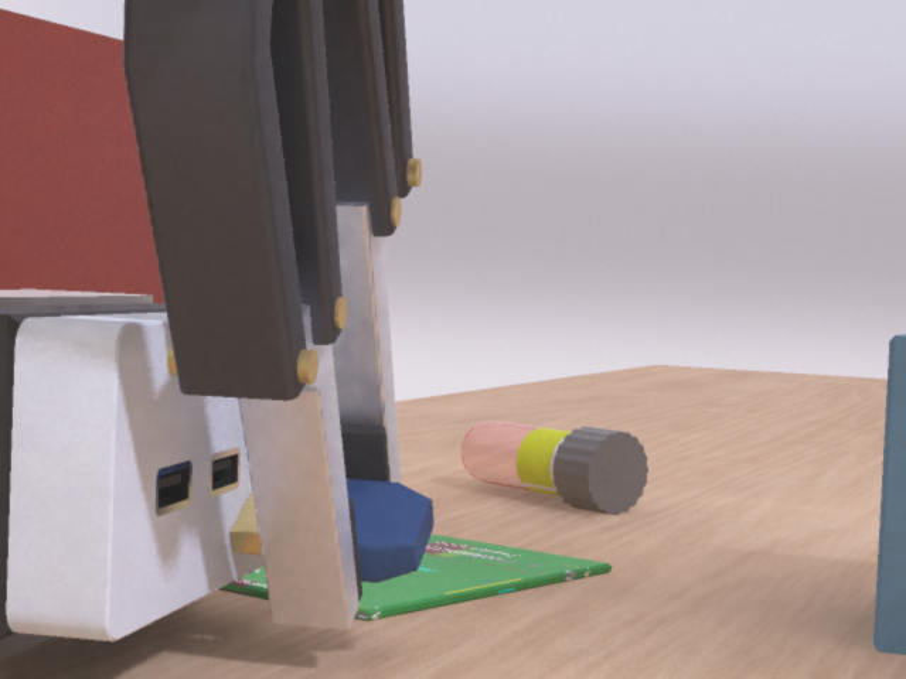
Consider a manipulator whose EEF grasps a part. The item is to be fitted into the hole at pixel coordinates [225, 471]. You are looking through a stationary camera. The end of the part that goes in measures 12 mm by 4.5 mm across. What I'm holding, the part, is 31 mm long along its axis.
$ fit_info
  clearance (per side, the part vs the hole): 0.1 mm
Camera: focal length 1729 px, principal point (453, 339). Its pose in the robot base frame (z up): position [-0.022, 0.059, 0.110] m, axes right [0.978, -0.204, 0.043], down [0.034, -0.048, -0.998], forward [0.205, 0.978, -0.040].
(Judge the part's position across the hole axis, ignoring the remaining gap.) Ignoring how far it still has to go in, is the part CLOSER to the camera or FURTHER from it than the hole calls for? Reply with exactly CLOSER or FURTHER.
FURTHER
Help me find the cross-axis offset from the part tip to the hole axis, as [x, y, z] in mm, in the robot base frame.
[-3.5, -8.1, 9.0]
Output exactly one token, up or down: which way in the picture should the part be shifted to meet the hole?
up
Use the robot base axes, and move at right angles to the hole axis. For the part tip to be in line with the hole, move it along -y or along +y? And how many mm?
8.1 mm -y
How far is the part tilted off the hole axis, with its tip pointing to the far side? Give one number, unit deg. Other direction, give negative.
0
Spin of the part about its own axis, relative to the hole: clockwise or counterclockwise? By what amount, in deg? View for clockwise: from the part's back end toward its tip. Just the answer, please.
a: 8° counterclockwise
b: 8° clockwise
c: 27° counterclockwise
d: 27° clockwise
c
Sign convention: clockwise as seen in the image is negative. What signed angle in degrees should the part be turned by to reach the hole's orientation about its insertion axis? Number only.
-27
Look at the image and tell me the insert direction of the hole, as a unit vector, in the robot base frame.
[-0.92, 0.40, 0.00]
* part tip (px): (242, 520)
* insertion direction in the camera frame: [-0.98, -0.05, 0.20]
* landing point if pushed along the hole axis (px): (241, 520)
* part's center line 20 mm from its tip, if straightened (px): (360, 529)
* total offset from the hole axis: 12.6 mm
